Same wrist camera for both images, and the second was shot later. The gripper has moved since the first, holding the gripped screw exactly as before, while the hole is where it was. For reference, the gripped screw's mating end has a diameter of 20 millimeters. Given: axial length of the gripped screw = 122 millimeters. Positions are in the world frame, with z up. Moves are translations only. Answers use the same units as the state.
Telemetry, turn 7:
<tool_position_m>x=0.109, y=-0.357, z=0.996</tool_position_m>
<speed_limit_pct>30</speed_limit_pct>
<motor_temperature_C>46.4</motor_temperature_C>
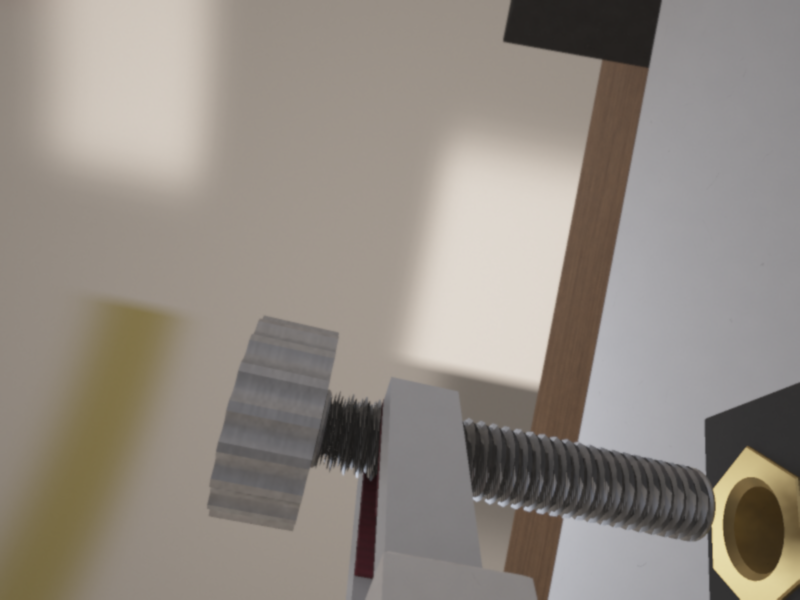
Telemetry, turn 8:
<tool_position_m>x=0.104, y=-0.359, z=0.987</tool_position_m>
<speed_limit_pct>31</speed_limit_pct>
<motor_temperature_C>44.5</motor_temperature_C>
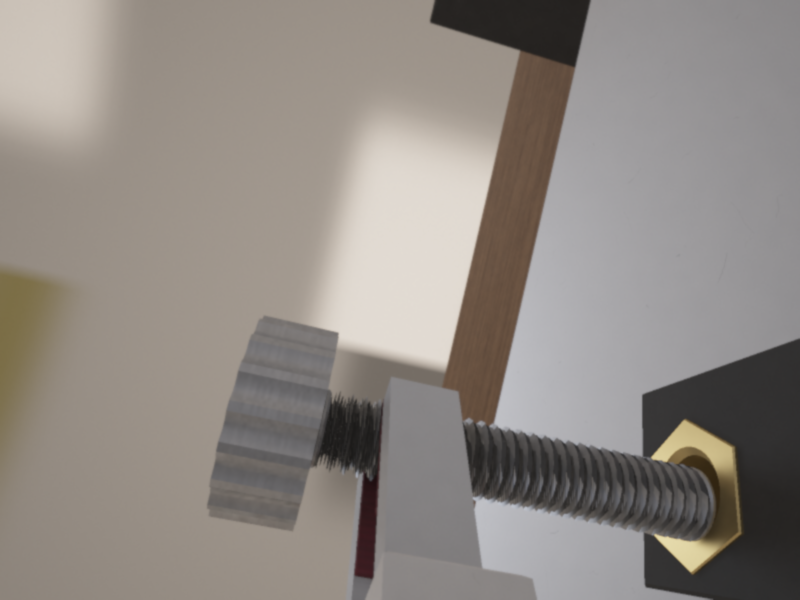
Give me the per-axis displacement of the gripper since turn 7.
x=-0.005, y=-0.002, z=-0.009
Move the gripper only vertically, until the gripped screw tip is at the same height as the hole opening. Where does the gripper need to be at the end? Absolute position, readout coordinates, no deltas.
x=0.104, y=-0.359, z=0.986
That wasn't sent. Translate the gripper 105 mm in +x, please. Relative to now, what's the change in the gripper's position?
x=0.105, y=0.000, z=0.000
